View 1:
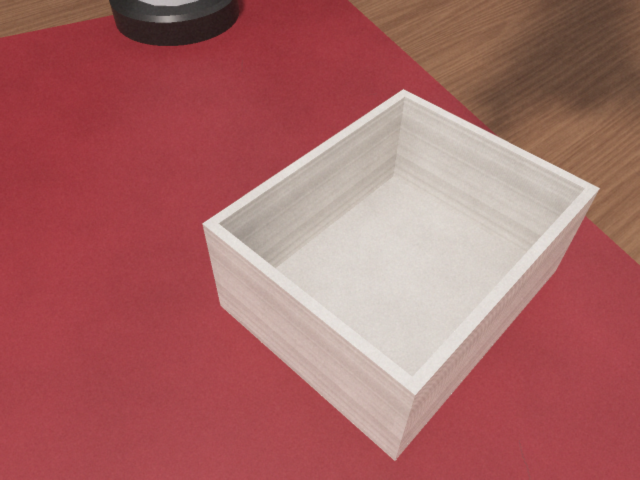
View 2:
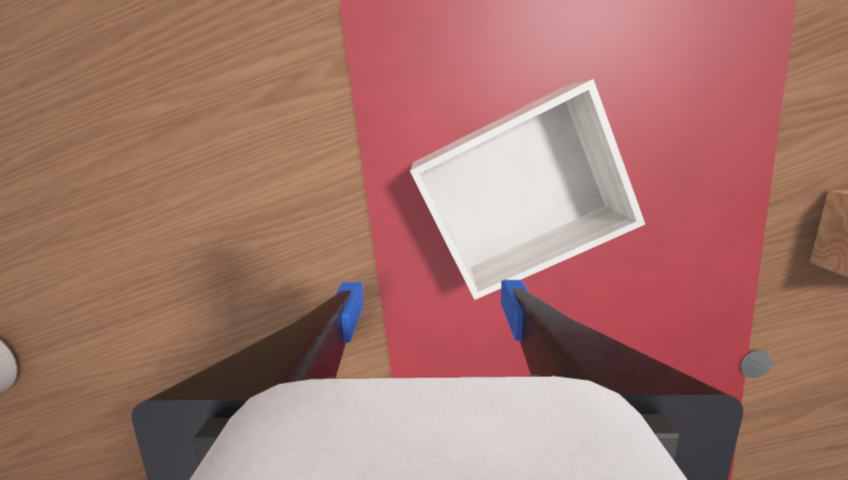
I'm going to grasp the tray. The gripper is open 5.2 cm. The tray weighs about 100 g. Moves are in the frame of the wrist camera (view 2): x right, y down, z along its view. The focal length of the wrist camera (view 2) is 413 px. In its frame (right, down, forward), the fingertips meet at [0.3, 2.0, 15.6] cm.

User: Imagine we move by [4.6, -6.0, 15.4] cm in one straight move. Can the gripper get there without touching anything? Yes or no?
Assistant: No
